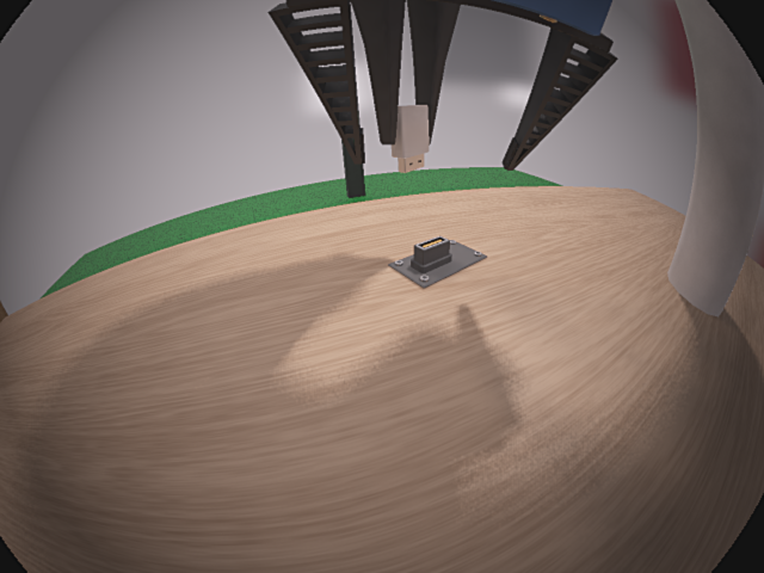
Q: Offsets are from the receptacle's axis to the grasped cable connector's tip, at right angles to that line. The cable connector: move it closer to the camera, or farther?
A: Closer

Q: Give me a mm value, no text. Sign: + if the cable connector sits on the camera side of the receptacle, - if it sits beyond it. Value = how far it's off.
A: -13.6

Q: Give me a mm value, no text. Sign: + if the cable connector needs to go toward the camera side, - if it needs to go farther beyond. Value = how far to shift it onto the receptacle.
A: 13.6

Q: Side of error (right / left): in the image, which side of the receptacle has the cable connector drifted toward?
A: Left

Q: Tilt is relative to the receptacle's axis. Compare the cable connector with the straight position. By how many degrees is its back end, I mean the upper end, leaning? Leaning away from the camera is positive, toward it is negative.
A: -5°

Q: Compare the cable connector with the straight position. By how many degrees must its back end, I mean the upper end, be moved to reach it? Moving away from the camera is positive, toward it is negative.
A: +5°
